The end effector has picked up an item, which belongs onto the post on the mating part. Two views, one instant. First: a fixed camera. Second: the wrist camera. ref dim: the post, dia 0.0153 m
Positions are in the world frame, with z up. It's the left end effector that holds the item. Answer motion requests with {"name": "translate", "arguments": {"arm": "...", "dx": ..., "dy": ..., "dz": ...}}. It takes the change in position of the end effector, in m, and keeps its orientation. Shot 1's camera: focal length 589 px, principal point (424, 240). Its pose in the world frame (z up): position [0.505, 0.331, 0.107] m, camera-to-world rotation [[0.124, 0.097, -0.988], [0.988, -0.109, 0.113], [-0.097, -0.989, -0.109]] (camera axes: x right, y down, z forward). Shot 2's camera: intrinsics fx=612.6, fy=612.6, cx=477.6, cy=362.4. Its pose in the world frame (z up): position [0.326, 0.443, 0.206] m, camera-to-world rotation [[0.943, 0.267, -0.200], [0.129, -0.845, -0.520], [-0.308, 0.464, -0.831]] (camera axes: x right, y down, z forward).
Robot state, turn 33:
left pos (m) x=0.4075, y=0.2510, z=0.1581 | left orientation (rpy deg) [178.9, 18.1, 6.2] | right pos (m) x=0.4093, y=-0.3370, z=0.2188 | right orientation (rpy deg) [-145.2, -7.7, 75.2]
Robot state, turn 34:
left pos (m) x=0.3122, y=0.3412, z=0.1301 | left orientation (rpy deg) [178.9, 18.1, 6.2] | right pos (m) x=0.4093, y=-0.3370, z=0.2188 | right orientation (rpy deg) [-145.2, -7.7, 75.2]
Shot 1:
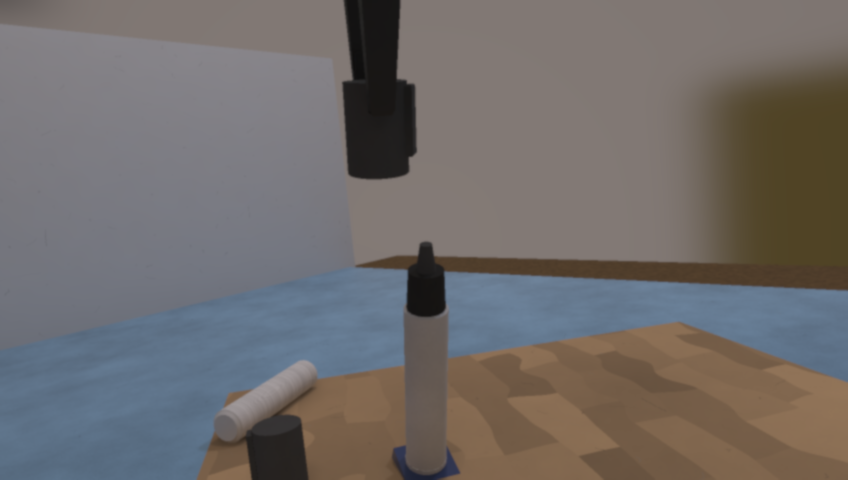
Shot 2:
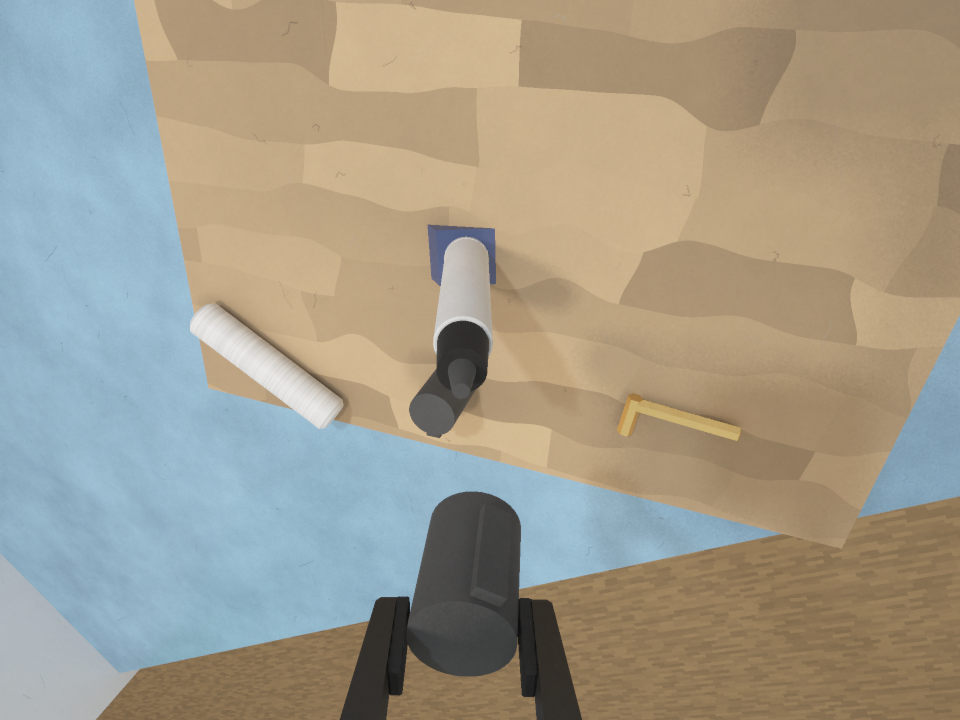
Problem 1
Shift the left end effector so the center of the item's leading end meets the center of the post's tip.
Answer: {"name": "translate", "arguments": {"arm": "left", "dx": -0.0149, "dy": 0.0151, "dz": -0.0272}}
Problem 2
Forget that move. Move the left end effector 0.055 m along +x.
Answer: {"name": "translate", "arguments": {"arm": "left", "dx": 0.0550, "dy": 0.0000, "dz": 0.0000}}
